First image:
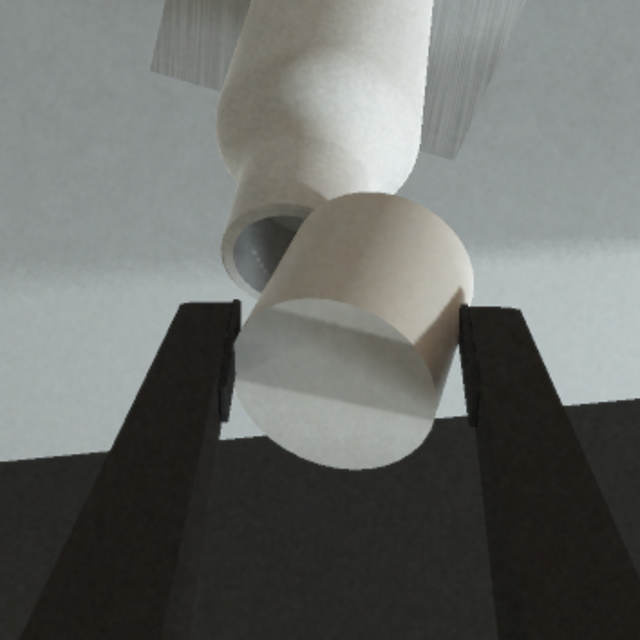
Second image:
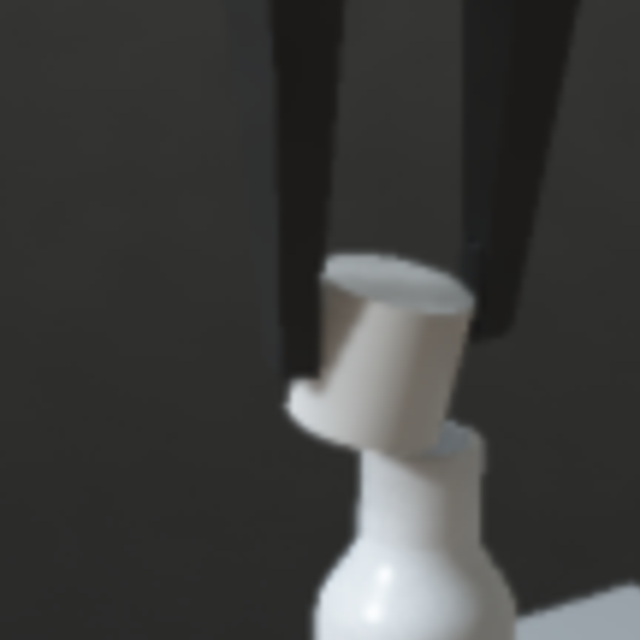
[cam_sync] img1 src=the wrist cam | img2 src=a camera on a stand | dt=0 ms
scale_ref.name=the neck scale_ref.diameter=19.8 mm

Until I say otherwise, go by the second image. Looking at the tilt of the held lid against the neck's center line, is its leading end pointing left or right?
left

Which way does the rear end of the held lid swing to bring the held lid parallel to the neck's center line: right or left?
left

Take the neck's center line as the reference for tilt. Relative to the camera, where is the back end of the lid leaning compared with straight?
Toward the camera

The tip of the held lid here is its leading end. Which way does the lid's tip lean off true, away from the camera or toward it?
Away

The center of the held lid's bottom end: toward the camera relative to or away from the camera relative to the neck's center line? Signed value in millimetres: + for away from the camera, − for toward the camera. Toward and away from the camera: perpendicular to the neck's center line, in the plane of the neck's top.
-10

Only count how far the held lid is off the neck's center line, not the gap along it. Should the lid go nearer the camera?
No
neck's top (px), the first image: (290, 260)
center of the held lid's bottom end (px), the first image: (381, 271)
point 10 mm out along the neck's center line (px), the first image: (280, 310)
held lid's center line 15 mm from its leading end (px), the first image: (352, 338)
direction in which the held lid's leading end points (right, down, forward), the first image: [0.27, -0.48, 0.84]
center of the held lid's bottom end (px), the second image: (362, 423)
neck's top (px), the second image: (422, 438)
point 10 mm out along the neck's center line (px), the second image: (423, 380)
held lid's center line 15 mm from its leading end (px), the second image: (384, 338)
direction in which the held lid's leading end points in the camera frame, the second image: [-0.18, 0.92, 0.36]
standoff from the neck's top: 5 mm
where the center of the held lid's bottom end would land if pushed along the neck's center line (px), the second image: (361, 454)
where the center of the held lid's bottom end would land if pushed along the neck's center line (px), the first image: (384, 245)

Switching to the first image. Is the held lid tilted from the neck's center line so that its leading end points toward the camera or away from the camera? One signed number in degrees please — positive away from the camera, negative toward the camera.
7

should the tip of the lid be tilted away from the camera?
no
